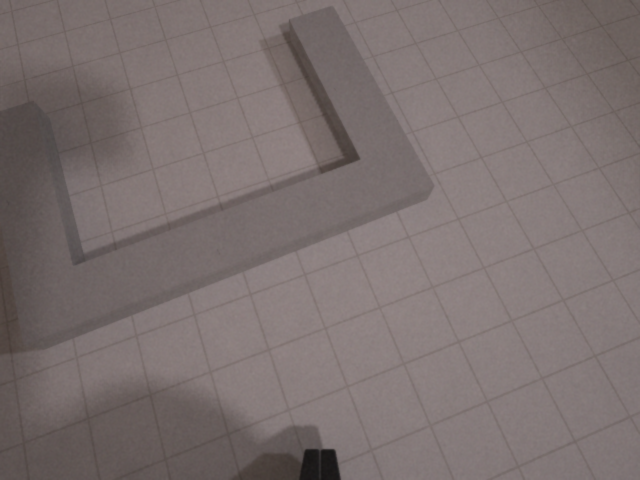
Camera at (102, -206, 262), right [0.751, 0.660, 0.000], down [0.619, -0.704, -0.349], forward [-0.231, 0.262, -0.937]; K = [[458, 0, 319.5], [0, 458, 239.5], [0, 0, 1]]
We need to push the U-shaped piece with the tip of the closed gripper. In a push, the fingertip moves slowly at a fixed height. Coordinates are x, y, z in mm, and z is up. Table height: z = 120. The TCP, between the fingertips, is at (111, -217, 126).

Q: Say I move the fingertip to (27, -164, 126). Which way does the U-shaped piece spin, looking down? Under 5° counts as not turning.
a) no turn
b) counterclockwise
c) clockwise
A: b

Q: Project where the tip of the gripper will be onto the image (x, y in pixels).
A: (236, 154)

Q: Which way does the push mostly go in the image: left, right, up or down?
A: up

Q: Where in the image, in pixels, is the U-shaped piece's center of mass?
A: (215, 187)

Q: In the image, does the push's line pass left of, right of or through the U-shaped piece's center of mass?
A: Right of it
